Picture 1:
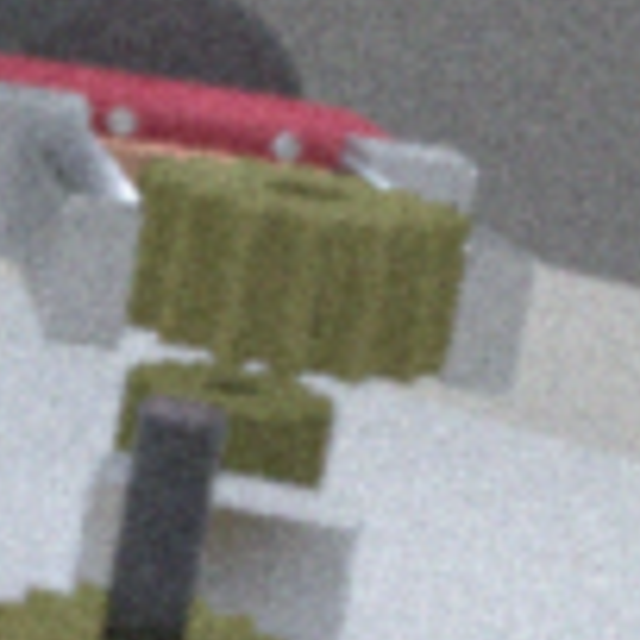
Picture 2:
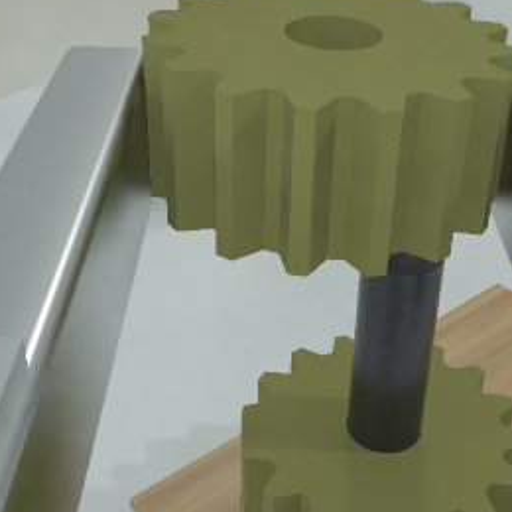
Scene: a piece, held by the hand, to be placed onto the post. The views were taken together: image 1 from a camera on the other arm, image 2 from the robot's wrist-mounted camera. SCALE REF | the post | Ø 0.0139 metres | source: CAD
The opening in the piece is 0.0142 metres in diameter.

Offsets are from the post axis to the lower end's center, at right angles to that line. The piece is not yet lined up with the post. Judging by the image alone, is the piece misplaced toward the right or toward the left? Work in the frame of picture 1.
Toward the right
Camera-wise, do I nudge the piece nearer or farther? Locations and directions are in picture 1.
nearer
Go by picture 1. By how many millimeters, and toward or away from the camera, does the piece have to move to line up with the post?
3.6 mm toward the camera.
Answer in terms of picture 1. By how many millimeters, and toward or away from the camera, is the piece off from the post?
3.6 mm away from the camera.
